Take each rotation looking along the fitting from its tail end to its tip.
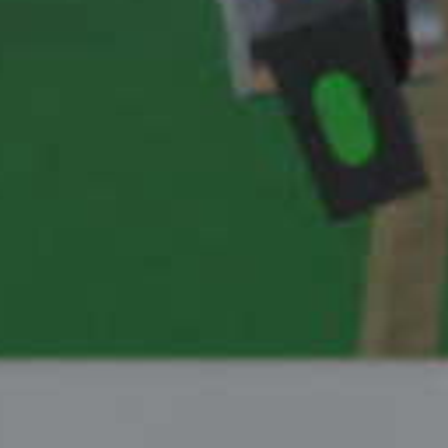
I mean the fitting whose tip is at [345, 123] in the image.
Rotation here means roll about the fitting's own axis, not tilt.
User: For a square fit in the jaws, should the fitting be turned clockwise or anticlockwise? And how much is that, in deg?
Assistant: 18.9 degrees anticlockwise
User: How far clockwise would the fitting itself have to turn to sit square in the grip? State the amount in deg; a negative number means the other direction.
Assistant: -18.9
